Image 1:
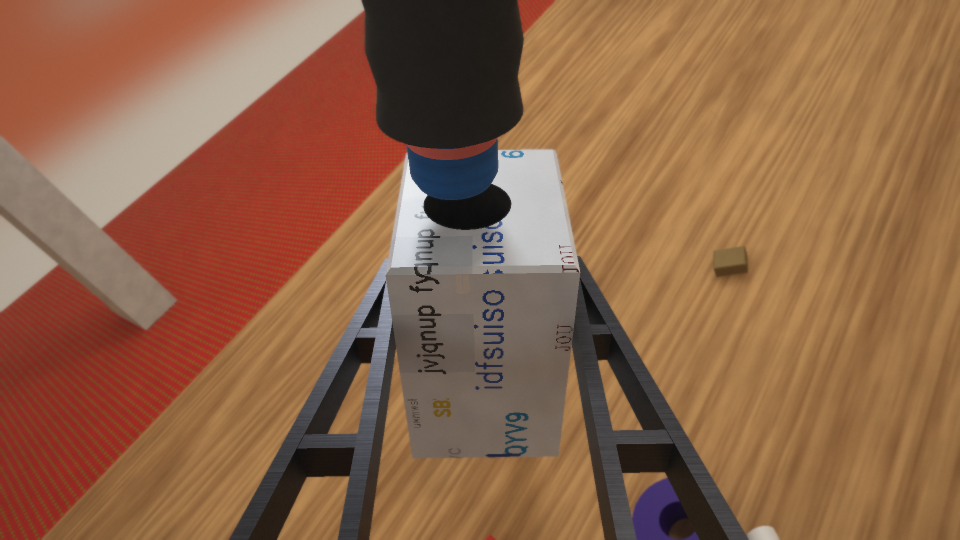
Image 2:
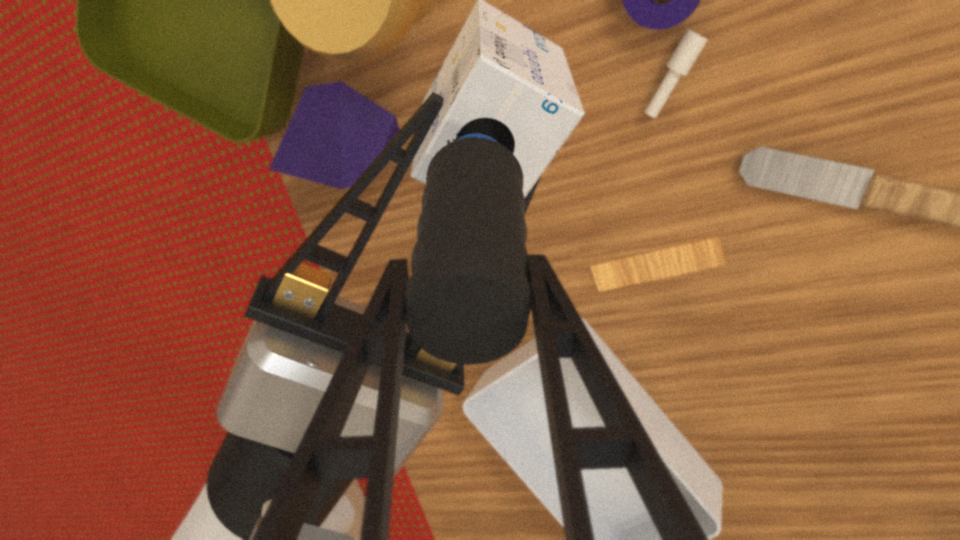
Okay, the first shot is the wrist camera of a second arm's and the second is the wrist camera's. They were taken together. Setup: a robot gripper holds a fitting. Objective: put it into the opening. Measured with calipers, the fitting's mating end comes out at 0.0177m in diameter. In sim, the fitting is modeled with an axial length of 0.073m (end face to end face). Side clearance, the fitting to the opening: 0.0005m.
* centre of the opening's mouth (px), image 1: (467, 203)
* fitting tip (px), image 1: (455, 178)
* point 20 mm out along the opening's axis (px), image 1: (464, 116)
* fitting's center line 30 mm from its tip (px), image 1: (443, 28)
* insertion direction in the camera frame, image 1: [0.01, 0.76, 0.65]
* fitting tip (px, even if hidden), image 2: (476, 157)
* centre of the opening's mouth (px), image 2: (484, 145)
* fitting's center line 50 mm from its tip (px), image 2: (470, 256)
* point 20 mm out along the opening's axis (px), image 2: (486, 177)
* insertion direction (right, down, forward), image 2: [-0.01, -0.61, 0.79]
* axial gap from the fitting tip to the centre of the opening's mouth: 7.2 mm
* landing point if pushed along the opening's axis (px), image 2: (476, 146)
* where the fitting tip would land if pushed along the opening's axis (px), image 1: (456, 207)

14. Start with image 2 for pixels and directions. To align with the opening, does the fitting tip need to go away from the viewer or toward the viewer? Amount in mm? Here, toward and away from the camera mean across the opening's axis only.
toward, 0.1 mm

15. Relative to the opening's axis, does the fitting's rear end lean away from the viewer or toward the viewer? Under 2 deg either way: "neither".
neither

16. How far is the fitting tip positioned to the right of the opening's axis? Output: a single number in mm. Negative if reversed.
-2.7

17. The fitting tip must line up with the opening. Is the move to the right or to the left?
right

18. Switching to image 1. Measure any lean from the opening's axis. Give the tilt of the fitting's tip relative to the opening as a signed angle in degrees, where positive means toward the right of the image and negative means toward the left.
+2°

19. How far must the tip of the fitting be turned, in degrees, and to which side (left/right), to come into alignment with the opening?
2 degrees, left
